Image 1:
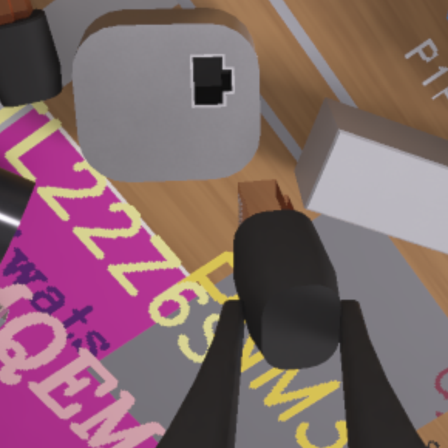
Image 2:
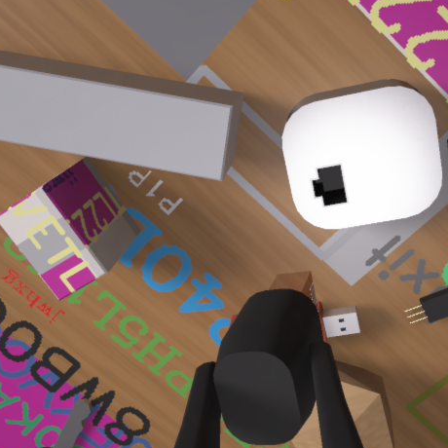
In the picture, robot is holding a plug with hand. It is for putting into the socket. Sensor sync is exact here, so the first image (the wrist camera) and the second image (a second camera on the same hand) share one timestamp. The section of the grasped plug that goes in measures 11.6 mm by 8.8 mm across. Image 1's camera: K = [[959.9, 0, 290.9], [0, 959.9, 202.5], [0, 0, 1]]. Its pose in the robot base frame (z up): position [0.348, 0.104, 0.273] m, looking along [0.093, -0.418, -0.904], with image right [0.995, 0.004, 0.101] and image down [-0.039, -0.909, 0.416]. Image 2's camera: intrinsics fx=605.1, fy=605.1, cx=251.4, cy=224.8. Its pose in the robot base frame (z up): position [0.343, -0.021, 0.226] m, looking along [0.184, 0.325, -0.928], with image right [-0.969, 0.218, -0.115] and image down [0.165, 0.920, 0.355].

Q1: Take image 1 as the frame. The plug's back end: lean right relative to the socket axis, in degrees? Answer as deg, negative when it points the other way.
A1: 6
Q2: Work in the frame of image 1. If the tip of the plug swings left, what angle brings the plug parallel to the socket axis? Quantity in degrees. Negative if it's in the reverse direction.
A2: -6
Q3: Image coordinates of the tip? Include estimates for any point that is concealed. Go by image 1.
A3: (256,209)
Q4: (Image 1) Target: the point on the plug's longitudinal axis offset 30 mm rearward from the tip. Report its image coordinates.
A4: (293,308)
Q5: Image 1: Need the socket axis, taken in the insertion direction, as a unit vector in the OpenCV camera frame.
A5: [-0.10, -0.42, 0.90]
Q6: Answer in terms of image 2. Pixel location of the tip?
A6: (299,299)
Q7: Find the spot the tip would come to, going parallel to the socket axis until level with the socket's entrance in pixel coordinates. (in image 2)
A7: (309,187)
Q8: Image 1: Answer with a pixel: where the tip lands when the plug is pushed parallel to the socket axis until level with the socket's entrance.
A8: (236,82)
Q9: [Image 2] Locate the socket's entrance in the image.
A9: (332,185)
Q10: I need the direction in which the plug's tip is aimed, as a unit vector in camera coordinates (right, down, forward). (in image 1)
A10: [-0.22, -0.49, 0.85]
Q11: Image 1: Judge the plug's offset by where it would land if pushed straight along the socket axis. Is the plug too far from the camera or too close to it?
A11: Too far from the camera, by 1.2 mm.
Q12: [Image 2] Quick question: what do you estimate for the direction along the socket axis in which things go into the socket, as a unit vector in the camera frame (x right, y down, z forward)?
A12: [0.12, -0.36, 0.93]
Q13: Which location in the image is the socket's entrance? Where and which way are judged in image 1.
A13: (208,81)
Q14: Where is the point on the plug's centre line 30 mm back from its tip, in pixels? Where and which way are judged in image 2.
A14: (264,380)
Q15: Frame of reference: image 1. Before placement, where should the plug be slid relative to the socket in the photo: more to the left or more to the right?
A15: It should be slid more to the left.
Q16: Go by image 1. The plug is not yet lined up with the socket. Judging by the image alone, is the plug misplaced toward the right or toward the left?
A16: Toward the right
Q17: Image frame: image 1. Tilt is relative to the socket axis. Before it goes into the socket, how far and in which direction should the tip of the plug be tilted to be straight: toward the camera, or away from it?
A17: 6° away from the camera
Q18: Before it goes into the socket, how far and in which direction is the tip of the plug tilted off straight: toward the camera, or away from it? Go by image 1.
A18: 6° toward the camera
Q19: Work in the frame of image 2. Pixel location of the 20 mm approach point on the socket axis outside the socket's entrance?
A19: (332,207)
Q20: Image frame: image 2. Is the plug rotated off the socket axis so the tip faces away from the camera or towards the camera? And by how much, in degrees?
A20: Away, 4°
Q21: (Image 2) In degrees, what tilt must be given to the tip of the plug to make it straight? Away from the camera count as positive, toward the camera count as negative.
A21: -4°
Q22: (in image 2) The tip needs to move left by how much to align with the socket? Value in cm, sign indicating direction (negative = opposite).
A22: -0.68
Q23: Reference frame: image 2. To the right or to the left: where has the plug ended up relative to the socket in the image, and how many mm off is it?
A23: To the left, 6.8 mm
